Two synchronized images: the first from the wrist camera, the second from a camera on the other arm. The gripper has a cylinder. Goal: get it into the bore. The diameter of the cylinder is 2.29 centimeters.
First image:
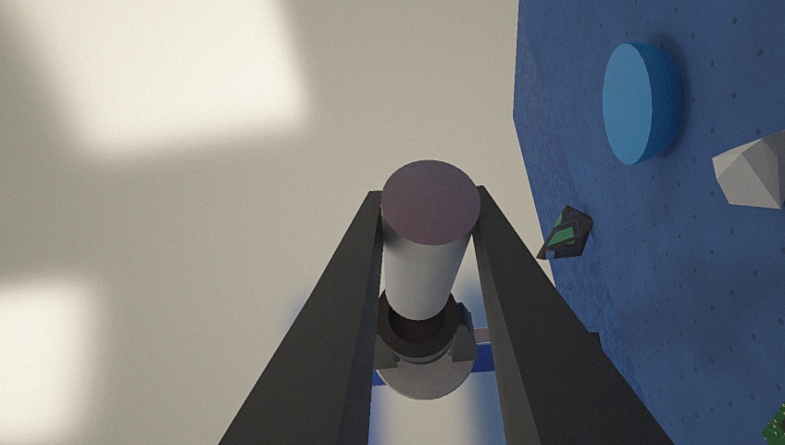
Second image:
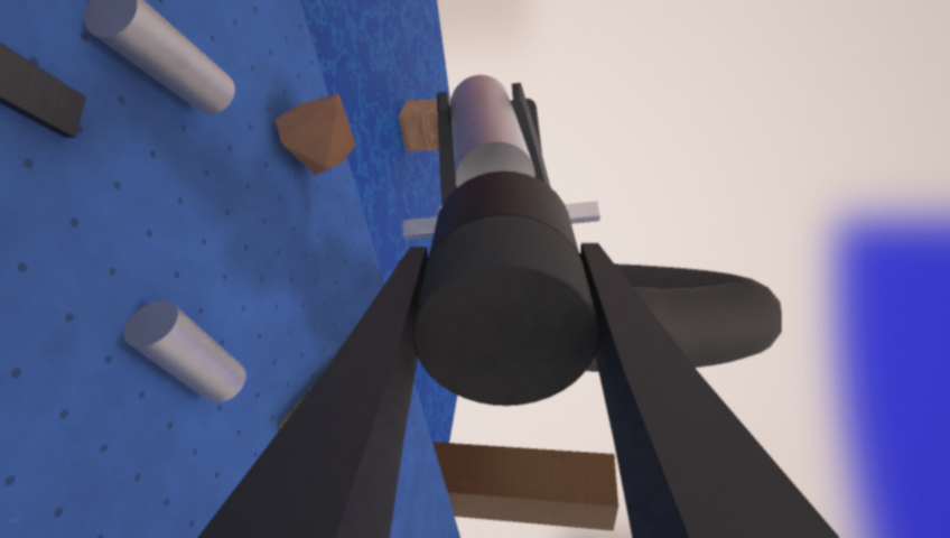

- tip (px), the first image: x=417, y=288
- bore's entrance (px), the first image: x=416, y=314
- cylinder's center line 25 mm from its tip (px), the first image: x=421, y=261
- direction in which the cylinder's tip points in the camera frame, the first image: [0.00, 0.47, 0.88]
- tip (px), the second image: x=495, y=179
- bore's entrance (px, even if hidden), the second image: x=502, y=235
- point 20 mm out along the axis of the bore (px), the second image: x=502, y=201
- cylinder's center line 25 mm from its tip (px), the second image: x=488, y=143
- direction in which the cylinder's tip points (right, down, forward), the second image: [0.07, 0.61, -0.79]
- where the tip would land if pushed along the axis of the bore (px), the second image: x=495, y=218
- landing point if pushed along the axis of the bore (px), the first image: x=419, y=302
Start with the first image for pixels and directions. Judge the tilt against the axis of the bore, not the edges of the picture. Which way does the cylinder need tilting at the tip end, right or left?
Right
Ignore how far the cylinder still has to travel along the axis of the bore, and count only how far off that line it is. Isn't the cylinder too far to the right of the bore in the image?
Yes
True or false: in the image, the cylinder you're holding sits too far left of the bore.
False
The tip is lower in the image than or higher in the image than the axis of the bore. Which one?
higher
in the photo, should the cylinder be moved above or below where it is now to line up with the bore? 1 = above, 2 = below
2
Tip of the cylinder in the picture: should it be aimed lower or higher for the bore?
higher
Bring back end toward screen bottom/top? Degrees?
Toward screen bottom, 6°
